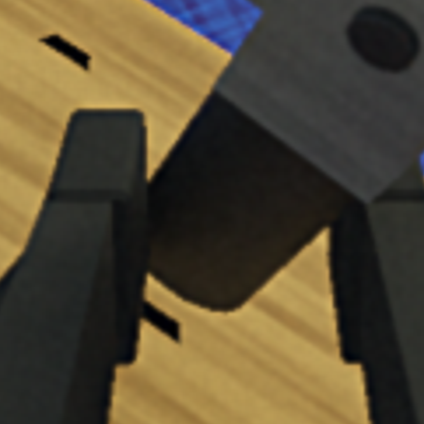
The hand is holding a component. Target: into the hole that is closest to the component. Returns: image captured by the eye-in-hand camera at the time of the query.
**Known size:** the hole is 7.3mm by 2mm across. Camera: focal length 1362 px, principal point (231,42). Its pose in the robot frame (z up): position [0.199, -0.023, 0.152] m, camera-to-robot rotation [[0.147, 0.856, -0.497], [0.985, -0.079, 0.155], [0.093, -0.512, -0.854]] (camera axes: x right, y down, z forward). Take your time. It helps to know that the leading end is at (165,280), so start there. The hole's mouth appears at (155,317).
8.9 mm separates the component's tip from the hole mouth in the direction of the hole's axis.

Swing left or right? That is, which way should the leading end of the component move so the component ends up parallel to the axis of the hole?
Right
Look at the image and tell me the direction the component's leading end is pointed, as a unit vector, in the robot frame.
[-0.07, -0.21, -0.98]
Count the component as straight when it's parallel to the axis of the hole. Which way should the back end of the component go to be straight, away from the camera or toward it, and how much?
Away from the camera, 5 degrees.
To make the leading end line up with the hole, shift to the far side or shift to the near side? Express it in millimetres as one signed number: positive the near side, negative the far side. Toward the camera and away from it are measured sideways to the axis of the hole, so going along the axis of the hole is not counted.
0
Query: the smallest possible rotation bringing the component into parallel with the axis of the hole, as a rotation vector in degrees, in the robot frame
[8, -8, 1]
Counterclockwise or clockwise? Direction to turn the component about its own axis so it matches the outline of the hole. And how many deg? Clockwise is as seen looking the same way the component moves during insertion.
Clockwise, 2 degrees
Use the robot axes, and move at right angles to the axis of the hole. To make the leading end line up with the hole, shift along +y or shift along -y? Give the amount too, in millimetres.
0 mm
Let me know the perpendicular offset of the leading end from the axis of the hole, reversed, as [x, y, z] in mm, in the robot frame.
[-0.1, -0.1, 0.0]
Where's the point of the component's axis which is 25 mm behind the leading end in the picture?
(247,186)
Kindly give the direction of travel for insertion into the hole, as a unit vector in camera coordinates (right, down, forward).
[-0.14, 0.57, 0.81]
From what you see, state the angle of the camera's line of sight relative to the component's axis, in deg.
23 degrees
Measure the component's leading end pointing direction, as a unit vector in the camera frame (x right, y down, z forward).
[-0.30, 0.45, 0.84]
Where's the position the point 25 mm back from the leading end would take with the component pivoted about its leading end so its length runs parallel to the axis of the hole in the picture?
(197,148)
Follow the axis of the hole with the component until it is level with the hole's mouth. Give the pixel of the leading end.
(156,318)
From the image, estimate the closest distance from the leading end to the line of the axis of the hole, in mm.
0 mm
